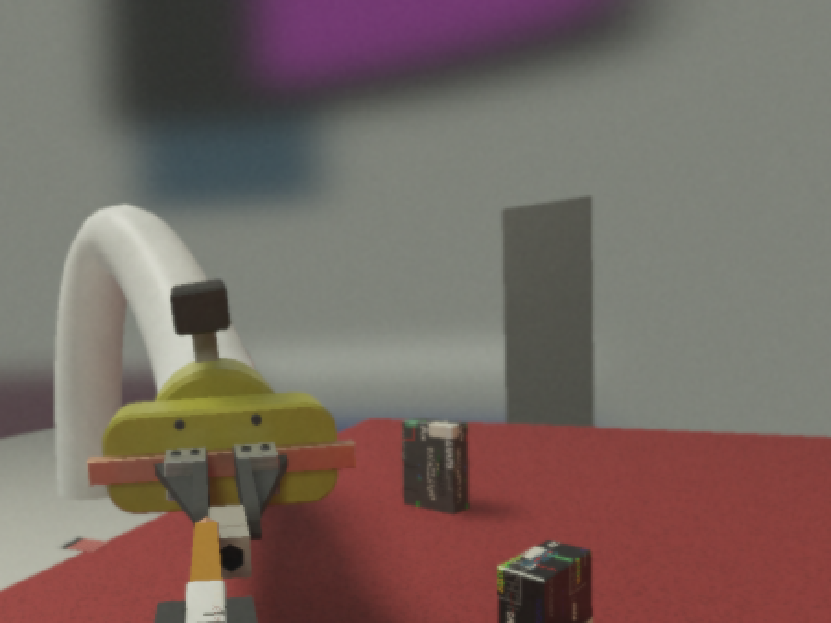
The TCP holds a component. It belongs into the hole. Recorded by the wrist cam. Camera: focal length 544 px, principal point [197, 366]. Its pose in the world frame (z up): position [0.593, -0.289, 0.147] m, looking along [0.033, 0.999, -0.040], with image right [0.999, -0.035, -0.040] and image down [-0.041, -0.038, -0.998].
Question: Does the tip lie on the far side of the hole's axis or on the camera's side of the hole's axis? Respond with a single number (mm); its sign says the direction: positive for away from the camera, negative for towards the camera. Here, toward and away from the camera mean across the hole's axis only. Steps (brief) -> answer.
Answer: Tip at [207, 529], hole at [230, 558]
Gap along the axis ≈ 15.8 mm
Pushed straight in, it lands at [206, 504]
Its miss has a component of 54.6 px towards the camera
Scale that way ≈ 3.24 px/mm
Offset = 54.6 / 3.24 = 16.9 mm
So: -16.9

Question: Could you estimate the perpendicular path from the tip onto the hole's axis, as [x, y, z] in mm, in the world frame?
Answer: [6.5, 1.5, -16.6]

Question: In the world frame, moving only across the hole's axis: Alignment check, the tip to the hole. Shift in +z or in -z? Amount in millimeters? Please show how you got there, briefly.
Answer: Move right ≈ 5.9 mm, along [1.00, -0.05, 0.03]
Move away from the camera ≈ 16.9 mm, along [0.04, 0.11, -0.99]
z: 5.9 × 0.03 + 16.9 × -0.99 = -16.6 mm
So: -z, 16.6 mm

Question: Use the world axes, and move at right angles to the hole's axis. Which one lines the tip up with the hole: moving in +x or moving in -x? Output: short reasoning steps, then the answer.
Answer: Move right ≈ 5.9 mm, along [1.00, -0.05, 0.03]
Move away from the camera ≈ 16.9 mm, along [0.04, 0.11, -0.99]
x: 5.9 × 1.0 + 16.9 × 0.04 = 6.6 mm
So: +x

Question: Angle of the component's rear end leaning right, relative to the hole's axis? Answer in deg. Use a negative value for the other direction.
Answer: -1

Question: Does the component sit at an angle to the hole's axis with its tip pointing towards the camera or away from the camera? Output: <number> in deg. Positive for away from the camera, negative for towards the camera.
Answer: -1

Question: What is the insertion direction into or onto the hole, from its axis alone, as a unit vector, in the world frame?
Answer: [0.05, 0.99, 0.11]

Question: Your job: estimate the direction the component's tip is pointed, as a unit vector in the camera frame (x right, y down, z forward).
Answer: [0.02, -0.16, 0.99]

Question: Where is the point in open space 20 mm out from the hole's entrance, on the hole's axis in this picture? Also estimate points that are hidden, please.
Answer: [234, 596]

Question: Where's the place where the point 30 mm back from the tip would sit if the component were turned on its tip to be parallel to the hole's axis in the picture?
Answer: [208, 593]
